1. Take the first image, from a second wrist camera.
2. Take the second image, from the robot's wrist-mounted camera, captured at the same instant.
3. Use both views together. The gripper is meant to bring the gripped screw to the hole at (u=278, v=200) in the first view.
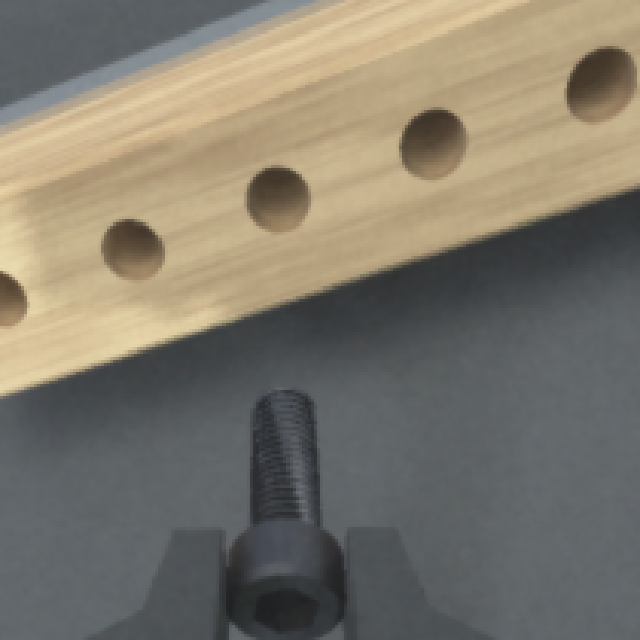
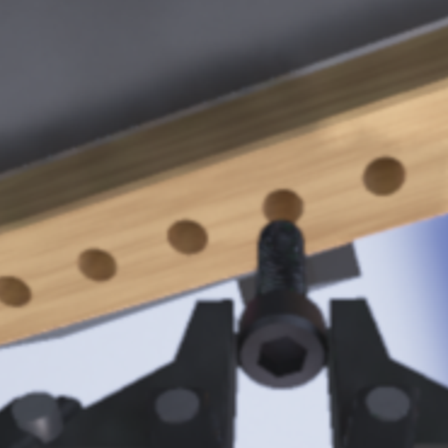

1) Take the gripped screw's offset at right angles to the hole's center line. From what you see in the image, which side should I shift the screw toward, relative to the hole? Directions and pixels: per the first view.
The left
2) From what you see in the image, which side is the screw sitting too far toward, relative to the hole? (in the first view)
The right
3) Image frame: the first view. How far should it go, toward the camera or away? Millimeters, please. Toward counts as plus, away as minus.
+13 mm
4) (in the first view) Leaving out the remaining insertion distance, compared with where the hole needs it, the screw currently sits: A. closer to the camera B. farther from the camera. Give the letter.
B
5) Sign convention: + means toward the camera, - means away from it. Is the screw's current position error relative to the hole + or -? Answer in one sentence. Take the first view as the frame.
The error is -.
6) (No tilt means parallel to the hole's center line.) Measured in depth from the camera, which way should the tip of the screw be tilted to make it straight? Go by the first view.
Away from the camera
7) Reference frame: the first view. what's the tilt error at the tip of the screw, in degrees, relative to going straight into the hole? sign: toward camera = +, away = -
+5°
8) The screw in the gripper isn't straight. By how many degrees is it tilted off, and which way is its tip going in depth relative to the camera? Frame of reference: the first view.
5°, tip toward the camera
